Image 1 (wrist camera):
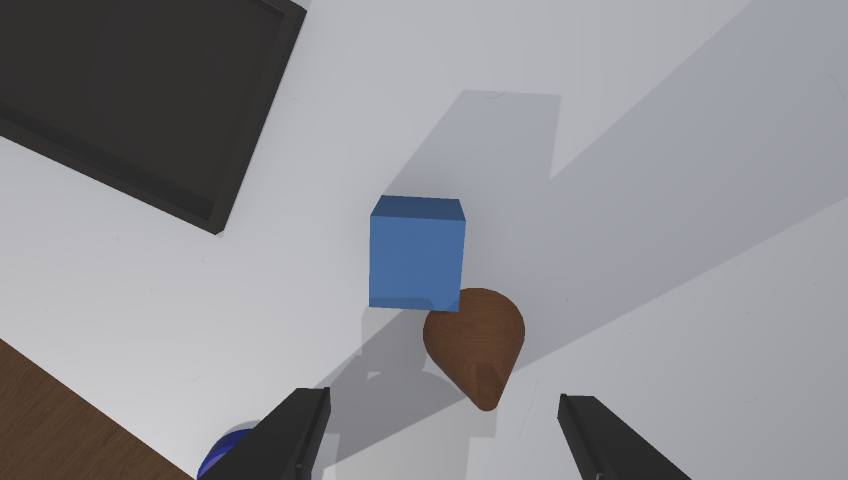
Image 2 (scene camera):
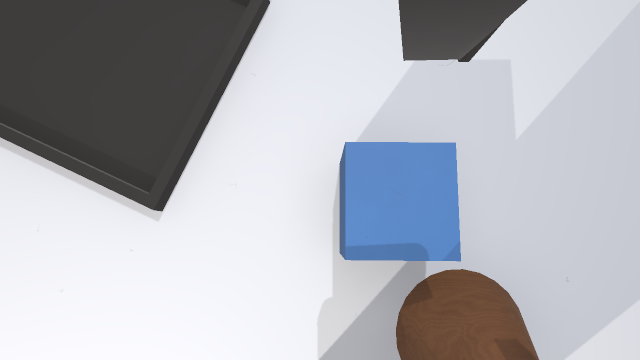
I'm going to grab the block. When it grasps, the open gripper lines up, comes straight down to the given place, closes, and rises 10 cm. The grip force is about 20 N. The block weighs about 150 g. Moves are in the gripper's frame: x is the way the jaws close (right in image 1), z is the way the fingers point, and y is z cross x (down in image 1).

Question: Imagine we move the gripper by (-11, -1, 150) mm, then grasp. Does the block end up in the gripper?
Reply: Yes

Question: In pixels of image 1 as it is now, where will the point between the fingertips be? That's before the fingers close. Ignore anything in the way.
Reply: (418, 235)

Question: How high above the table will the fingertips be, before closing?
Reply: 37 mm

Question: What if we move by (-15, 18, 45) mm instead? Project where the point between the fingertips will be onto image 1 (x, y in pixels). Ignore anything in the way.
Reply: (399, 360)

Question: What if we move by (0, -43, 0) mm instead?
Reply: (451, 251)

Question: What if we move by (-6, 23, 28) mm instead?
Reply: (421, 402)

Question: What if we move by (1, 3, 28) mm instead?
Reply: (443, 353)
